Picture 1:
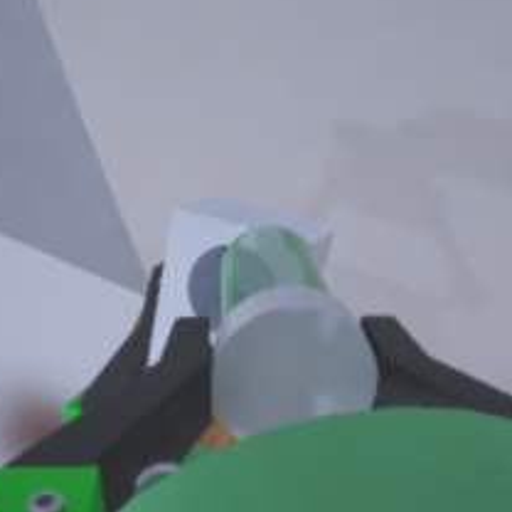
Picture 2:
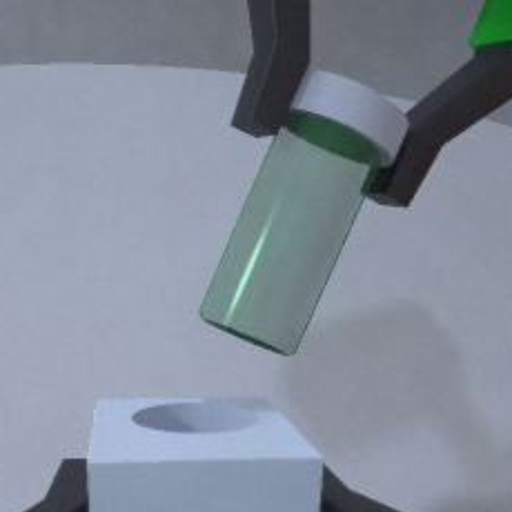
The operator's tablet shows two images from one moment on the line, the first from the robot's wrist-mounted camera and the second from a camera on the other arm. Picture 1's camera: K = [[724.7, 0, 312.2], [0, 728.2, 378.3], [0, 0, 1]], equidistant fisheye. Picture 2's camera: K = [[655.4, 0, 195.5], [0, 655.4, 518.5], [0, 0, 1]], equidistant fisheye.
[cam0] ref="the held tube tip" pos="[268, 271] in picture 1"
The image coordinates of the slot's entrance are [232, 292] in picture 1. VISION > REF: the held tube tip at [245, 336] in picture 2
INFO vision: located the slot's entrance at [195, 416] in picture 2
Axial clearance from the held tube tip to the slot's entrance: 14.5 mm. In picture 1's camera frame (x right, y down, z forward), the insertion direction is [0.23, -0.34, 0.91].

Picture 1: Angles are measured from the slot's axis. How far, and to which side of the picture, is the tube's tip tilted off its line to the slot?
21° to the left
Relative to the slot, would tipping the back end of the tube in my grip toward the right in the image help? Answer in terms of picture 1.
No
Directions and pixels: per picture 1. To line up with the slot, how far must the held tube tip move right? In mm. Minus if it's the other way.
-14
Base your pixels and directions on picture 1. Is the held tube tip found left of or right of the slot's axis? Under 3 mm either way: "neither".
Right
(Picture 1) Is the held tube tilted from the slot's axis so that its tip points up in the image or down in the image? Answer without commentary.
Up
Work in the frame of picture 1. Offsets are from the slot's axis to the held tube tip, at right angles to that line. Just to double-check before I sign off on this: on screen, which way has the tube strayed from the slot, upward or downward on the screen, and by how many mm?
Upward, 9 mm
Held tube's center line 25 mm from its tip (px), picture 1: [277, 311]
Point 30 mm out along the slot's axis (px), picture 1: [187, 323]
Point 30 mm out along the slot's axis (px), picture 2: [196, 264]
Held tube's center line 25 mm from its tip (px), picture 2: [291, 230]
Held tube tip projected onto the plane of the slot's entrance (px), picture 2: [243, 402]
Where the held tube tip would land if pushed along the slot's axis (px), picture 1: [285, 259]
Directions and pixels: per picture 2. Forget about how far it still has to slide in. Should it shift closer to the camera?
Yes
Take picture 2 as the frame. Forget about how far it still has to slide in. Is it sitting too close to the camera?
No
